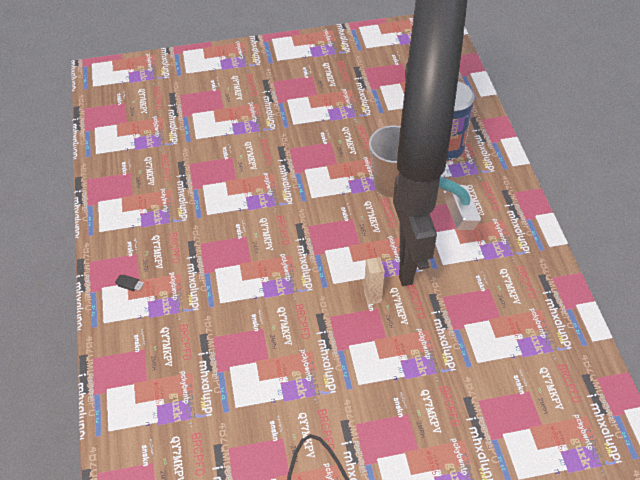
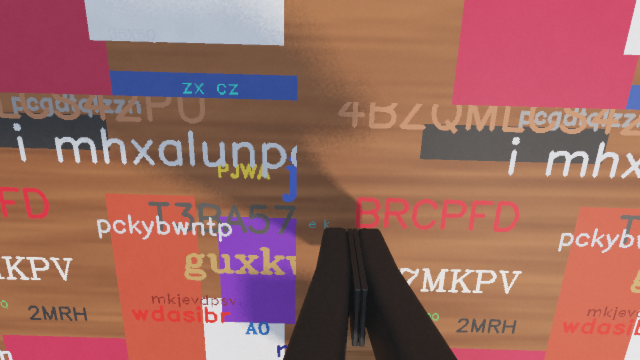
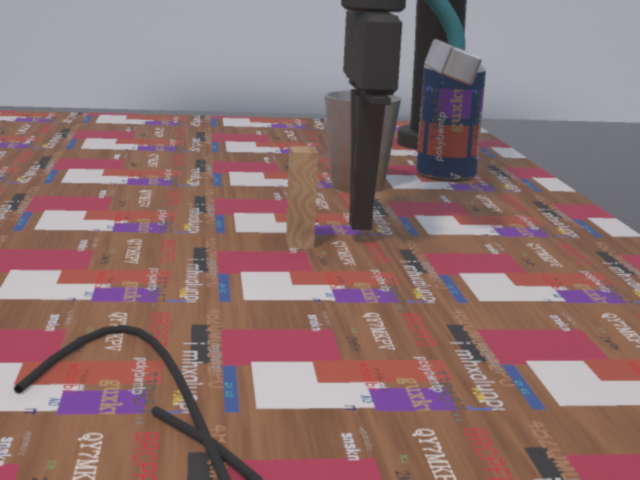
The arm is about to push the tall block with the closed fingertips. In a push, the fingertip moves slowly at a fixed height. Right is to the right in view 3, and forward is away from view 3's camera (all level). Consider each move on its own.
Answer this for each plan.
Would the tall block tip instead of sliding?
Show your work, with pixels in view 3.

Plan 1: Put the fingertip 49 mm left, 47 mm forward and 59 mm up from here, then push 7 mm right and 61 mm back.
Center of mass: (301, 197)
Path: (306, 144) to (314, 159)
The push is 71 mm up, and the edge of the base is 14 mm past the center of mass.
Tipping takes table friction over about 0.2, and most tables have more.
Answer: Yes

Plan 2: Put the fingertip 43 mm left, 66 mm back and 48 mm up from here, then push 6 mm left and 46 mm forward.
Center of mass: (301, 197)
Path: (310, 187) to (303, 173)
The push is 61 mm up, and the edge of the base is 12 mm past the center of mass.
Tipping takes table friction over about 0.2, and most tables have more.
Answer: Yes
